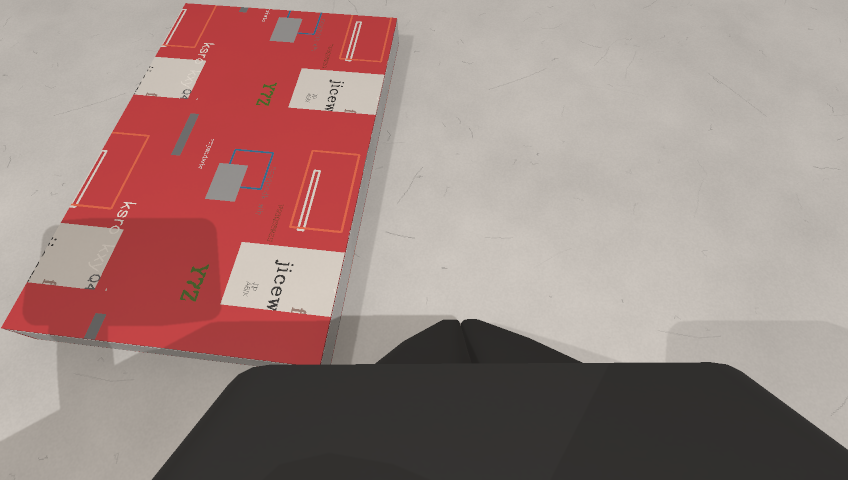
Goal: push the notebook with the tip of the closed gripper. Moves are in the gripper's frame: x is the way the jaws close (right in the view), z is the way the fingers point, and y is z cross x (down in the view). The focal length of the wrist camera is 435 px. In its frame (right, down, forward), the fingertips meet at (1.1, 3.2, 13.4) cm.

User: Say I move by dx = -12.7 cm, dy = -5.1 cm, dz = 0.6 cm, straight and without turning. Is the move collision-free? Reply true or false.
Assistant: false

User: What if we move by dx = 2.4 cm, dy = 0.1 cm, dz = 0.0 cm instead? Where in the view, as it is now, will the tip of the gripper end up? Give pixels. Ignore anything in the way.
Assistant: (537, 346)

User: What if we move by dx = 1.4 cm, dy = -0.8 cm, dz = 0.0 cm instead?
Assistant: (507, 320)

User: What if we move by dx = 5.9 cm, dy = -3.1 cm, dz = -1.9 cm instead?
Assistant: (705, 264)

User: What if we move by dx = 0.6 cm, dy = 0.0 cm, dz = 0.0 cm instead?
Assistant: (478, 344)
